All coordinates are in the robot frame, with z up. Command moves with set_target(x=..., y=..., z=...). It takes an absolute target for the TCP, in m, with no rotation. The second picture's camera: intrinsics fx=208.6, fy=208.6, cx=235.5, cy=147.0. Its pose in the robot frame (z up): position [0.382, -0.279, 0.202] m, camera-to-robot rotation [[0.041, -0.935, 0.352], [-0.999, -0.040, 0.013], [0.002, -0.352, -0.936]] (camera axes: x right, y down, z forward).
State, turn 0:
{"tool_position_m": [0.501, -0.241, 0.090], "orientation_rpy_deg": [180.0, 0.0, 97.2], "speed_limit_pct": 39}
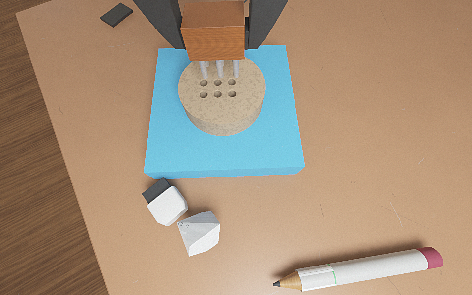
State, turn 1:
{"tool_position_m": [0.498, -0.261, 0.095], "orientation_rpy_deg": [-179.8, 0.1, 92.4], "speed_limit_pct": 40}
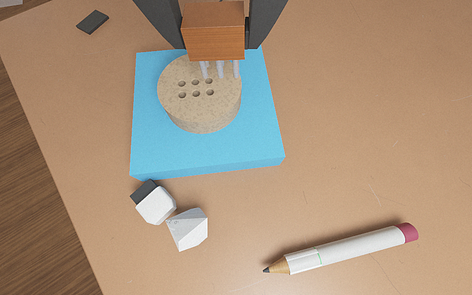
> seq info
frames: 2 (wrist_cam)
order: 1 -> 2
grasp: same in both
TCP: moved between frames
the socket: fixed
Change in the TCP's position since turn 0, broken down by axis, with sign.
[-0.003, -0.020, 0.005]

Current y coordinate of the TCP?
-0.261 m
